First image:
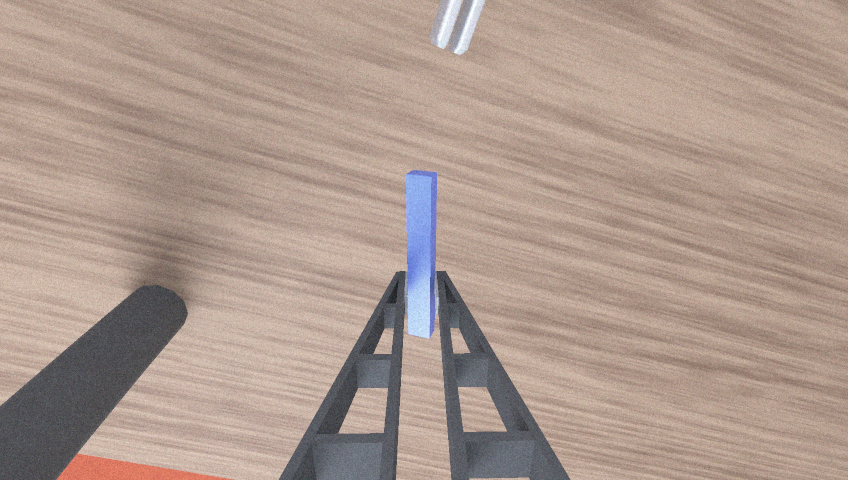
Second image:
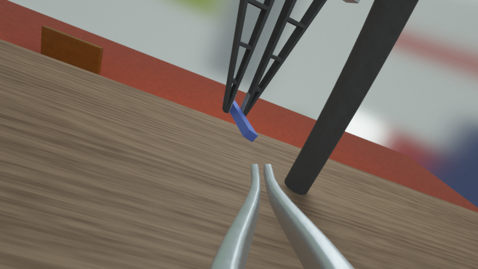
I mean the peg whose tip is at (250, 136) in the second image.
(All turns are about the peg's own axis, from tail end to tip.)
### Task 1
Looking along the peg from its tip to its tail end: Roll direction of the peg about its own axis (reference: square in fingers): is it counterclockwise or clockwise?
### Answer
clockwise
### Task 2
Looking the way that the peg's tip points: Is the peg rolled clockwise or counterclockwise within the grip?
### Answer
counterclockwise
